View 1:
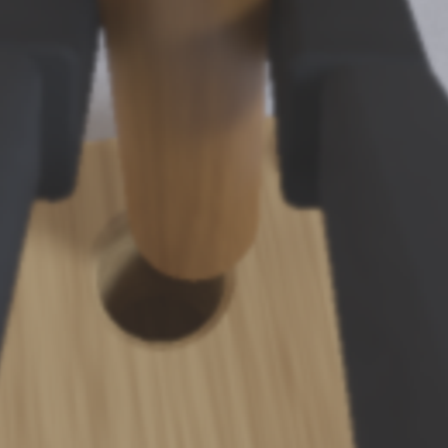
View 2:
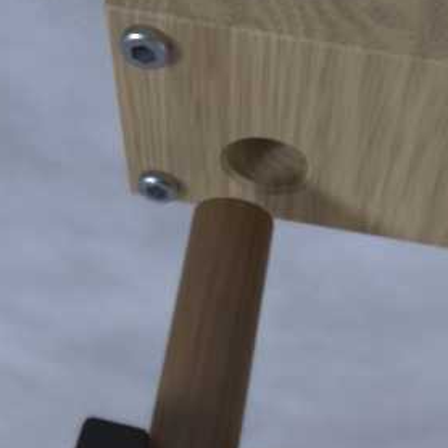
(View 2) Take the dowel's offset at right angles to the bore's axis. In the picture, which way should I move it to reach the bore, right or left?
right
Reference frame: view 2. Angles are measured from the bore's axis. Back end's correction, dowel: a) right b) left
b
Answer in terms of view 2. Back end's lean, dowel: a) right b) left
a
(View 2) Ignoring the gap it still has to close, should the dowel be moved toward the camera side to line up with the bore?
Yes
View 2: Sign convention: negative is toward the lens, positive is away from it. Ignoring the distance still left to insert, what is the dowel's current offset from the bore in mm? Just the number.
2.5
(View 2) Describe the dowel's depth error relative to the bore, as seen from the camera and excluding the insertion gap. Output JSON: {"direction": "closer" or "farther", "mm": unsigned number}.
{"direction": "farther", "mm": 2.5}
